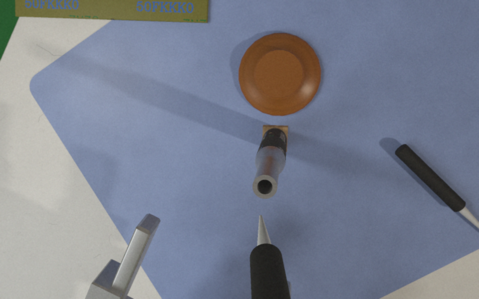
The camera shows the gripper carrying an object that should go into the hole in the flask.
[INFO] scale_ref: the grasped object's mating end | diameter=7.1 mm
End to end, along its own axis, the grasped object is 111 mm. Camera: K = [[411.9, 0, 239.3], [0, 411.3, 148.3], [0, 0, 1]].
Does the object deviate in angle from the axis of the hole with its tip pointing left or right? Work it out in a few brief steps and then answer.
Tip at x=260, y=216
50 mm back along its center line: x=267, y=271
If it were straight, that would be at x=250, y=267
The difference has a component of 17.3 px right
At about 2.84 px/mm, that's 17.3 / 2.84 = 6.1 mm
Its back end leans asin(6.1 / 50) = 7° that way, so its tip points left
Answer: left
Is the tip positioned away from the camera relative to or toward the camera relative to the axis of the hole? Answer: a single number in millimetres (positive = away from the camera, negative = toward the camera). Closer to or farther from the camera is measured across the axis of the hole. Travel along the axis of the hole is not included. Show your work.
Tip at x=260, y=216, hole at x=264, y=186
Gap along the axis ≈ 32.8 mm
Pushed straight in, it lands at x=265, y=194
Its miss has a component of 7.3 px away from the camera
Scale that way ≈ 1.74 px/mm
Offset = 7.3 / 1.74 = 4.2 mm
Answer: +4.2
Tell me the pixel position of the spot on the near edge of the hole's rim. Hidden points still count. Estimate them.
x=266, y=179
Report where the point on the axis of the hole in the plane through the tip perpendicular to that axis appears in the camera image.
x=260, y=207
